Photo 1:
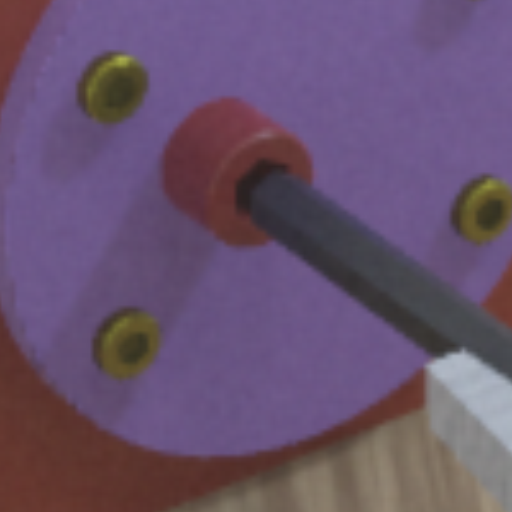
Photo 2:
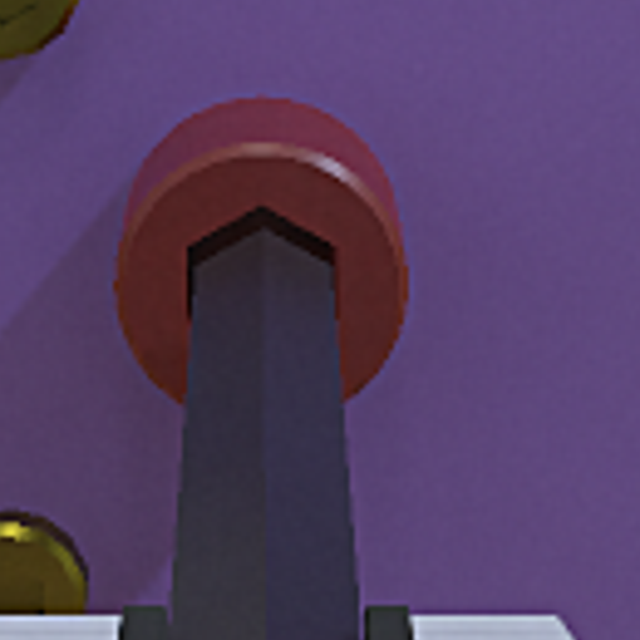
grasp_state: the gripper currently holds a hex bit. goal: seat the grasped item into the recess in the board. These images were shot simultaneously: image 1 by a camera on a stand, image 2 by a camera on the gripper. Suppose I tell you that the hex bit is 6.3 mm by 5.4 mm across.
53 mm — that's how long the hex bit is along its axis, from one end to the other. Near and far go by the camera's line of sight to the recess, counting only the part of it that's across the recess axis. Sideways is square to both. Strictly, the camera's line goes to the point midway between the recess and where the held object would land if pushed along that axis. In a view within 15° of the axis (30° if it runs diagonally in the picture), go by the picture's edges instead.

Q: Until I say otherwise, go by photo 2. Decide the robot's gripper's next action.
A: It's lined up and straight, so slide it straight in.
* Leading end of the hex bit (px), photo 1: (273, 198)
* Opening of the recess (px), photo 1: (262, 191)
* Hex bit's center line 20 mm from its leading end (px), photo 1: (394, 286)
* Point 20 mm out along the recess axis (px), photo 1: (382, 277)
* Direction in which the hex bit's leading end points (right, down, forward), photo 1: [-0.60, -0.31, 0.74]
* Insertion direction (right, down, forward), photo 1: [-0.60, -0.30, 0.74]
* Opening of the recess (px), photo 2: (261, 289)
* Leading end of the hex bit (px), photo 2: (263, 301)
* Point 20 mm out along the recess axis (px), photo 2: (261, 463)
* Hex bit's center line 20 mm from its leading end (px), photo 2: (264, 487)
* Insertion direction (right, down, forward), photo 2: [0.00, -0.13, 0.99]
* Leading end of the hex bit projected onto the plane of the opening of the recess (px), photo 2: (263, 289)
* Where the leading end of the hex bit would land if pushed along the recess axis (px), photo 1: (263, 191)
